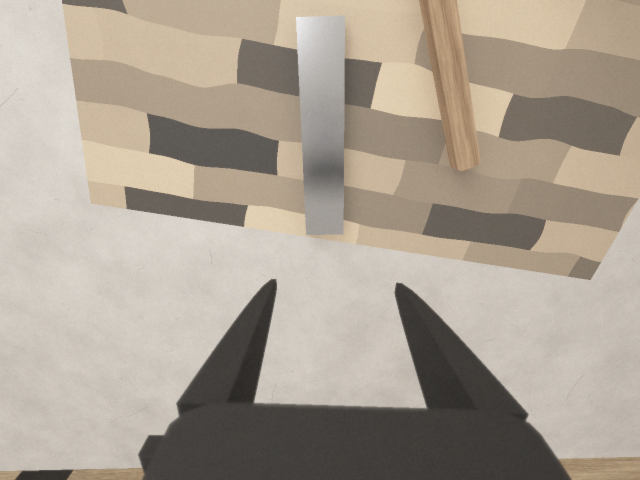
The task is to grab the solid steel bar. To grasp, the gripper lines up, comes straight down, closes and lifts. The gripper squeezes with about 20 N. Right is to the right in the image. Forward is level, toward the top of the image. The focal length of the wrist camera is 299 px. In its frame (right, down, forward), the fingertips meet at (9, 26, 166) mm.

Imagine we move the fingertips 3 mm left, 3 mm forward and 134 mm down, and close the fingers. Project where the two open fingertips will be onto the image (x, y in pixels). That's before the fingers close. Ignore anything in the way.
(294, 208) and (362, 210)

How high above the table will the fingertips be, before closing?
7 mm

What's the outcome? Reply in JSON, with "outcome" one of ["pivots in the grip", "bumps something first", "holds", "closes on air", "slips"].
{"outcome": "pivots in the grip"}

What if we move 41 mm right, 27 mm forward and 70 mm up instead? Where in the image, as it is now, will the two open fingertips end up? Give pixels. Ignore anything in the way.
(374, 330) and (591, 337)

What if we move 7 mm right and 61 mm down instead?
(298, 241) and (386, 243)

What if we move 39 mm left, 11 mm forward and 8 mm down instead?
(209, 259) and (325, 263)

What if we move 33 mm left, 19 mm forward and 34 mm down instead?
(231, 230) and (335, 233)
